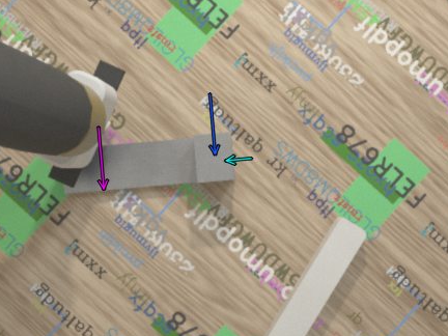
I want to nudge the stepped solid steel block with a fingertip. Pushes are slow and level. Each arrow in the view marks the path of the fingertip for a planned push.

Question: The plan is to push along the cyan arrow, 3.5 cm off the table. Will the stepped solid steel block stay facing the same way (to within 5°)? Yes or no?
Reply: Yes
